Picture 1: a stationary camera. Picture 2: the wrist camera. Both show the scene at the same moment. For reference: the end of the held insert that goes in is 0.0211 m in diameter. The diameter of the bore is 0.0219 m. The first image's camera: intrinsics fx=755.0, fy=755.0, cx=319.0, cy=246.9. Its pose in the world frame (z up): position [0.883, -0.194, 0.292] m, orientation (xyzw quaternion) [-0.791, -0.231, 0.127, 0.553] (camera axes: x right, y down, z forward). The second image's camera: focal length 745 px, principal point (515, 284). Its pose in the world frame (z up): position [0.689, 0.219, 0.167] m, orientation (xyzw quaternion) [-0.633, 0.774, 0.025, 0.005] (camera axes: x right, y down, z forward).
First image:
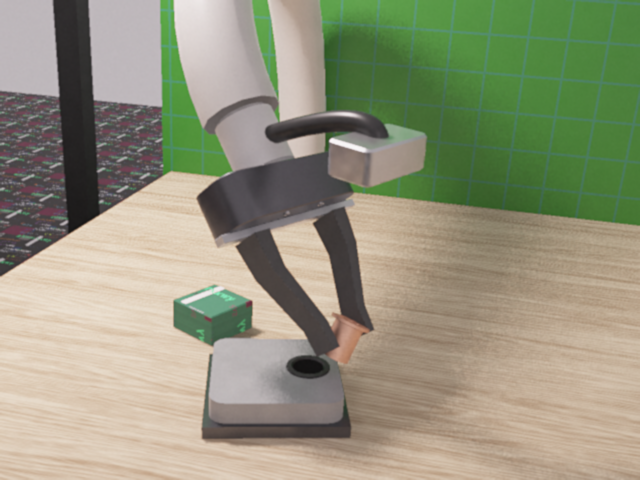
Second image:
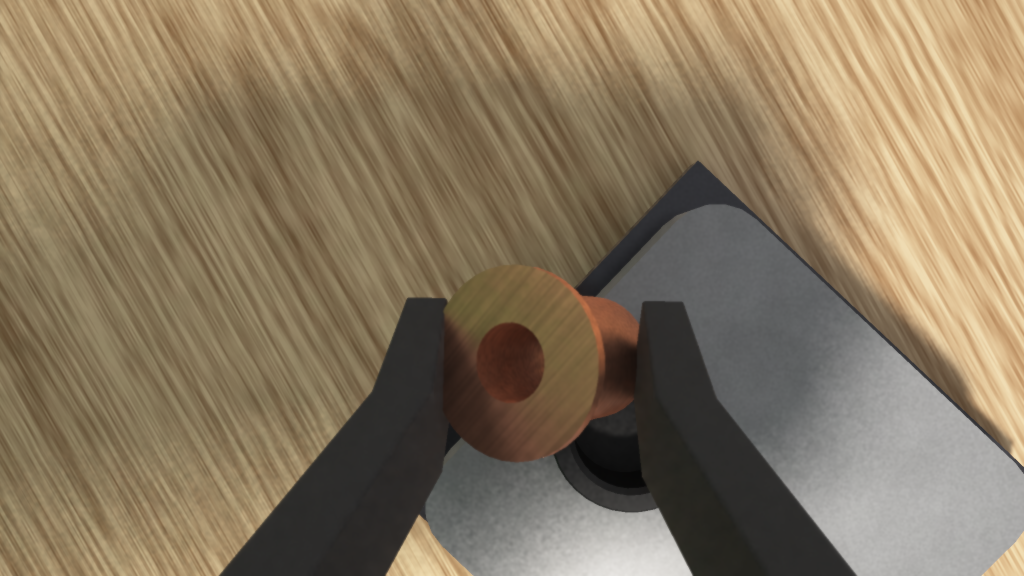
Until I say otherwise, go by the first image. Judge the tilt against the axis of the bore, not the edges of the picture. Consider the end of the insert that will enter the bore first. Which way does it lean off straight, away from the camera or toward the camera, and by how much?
Toward the camera, 21°

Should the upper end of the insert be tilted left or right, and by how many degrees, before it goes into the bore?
Left, 22 degrees

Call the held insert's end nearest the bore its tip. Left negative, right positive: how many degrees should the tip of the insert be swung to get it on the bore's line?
22°

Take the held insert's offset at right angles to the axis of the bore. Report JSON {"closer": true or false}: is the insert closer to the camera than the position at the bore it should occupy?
{"closer": true}

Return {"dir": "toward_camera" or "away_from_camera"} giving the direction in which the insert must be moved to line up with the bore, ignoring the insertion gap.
{"dir": "away_from_camera"}
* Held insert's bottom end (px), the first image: (333, 357)
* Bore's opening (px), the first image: (308, 365)
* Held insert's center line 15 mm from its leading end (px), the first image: (343, 337)
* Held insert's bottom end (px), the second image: (592, 356)
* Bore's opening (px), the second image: (631, 433)
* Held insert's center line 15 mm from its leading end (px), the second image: (551, 359)
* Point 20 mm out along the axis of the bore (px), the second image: (645, 461)
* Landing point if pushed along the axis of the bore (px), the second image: (588, 349)
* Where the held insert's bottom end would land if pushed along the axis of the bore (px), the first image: (332, 369)
